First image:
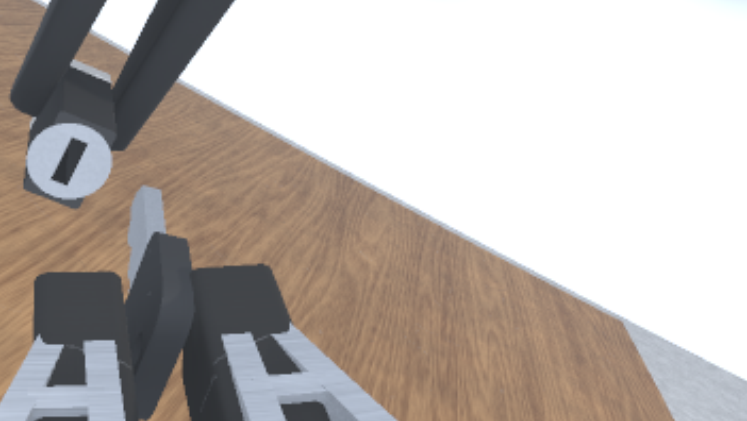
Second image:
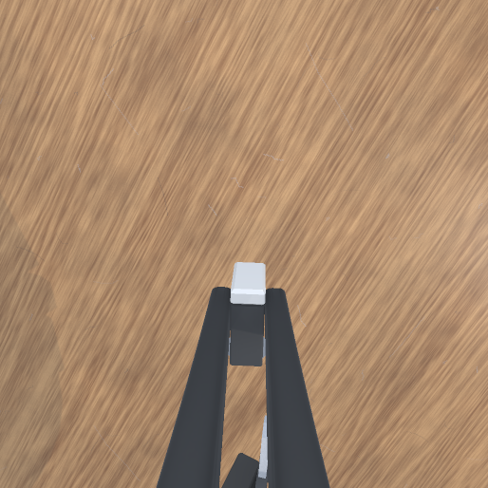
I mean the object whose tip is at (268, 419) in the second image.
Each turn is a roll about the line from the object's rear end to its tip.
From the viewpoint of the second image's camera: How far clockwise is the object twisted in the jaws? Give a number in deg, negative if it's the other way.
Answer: -16

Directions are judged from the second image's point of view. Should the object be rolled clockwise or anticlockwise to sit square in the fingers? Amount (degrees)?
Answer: clockwise, 16°

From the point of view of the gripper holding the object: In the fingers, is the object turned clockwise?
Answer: yes
